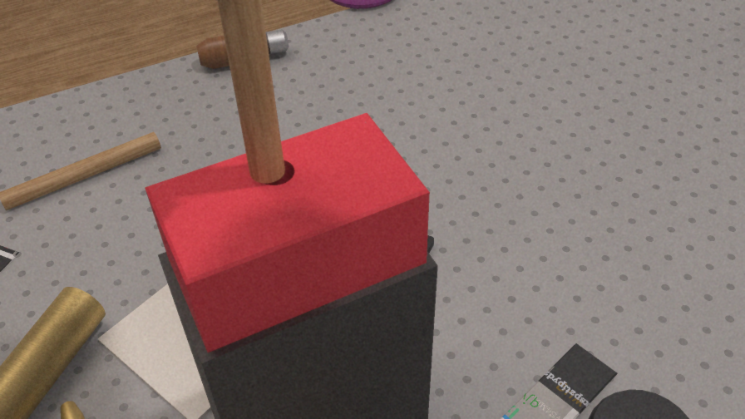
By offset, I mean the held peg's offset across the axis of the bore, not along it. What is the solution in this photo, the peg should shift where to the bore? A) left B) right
B
